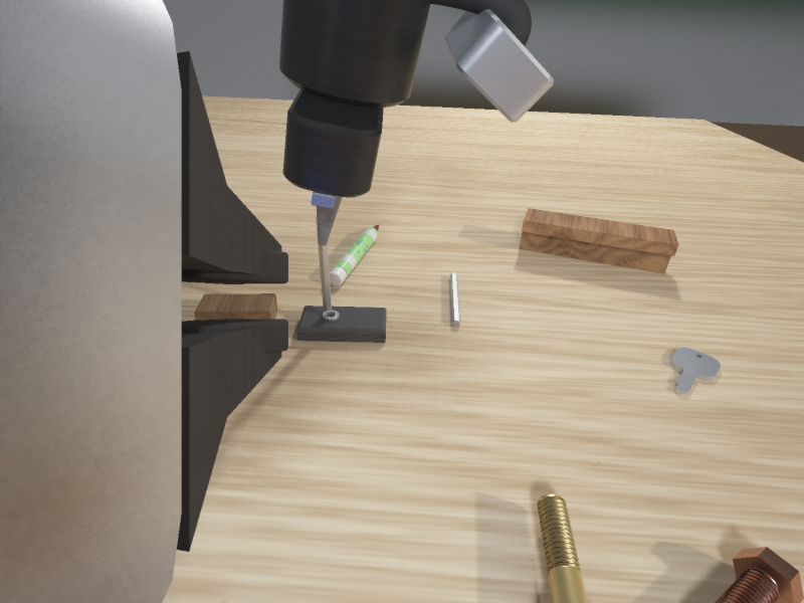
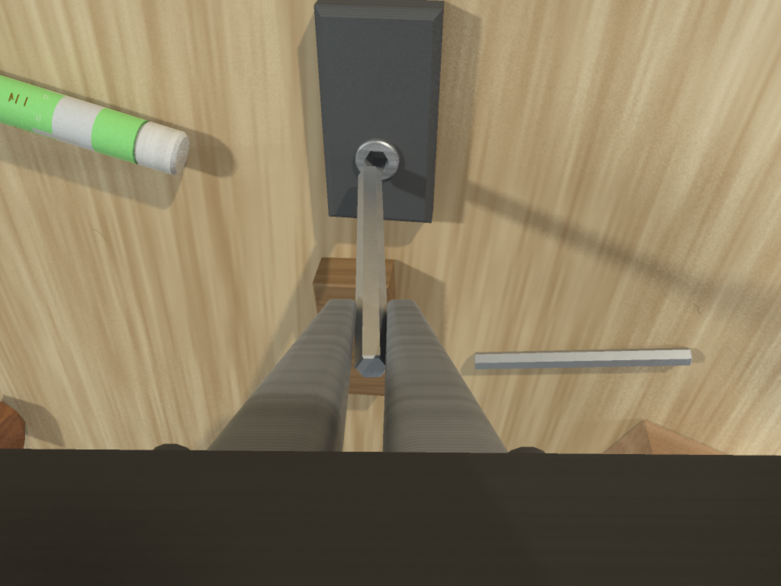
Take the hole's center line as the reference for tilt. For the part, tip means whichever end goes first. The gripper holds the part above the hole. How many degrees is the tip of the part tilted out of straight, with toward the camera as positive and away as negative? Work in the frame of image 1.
-8°

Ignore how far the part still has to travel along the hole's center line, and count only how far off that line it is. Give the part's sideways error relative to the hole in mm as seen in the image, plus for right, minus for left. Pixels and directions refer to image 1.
-2 mm

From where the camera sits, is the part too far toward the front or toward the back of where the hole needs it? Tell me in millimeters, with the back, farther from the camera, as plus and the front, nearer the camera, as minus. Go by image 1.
+2 mm

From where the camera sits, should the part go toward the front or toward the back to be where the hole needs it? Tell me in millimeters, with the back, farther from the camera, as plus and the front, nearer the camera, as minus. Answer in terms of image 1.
-2 mm
